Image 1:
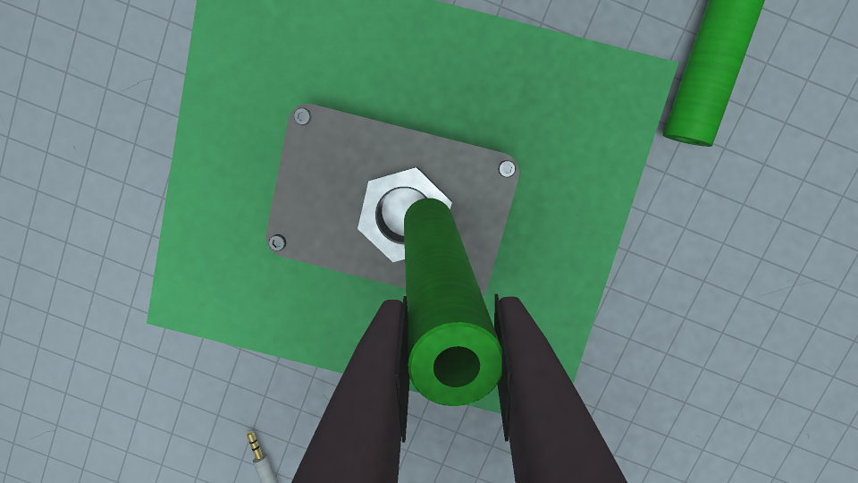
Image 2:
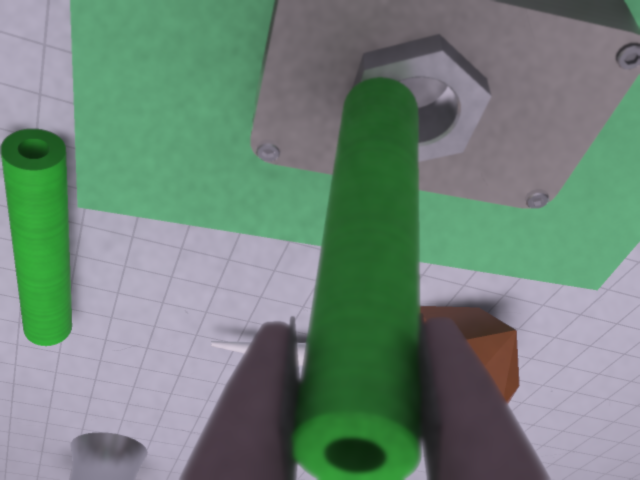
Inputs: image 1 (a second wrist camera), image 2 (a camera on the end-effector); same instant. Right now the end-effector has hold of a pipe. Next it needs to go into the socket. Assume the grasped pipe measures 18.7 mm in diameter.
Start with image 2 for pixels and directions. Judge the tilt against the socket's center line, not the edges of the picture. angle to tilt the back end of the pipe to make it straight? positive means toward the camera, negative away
-9°
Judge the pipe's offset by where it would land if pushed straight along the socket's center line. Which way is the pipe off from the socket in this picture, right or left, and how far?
Left, 8.9 mm
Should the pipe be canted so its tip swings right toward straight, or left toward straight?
Left
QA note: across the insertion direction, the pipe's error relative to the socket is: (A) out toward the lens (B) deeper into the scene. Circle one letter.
A
